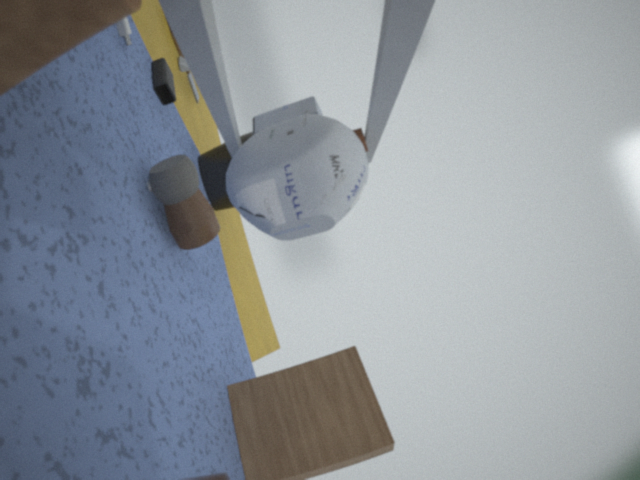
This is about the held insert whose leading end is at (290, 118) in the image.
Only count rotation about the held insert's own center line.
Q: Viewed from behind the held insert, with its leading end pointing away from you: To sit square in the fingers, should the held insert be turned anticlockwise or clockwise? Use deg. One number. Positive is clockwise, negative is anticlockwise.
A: 19
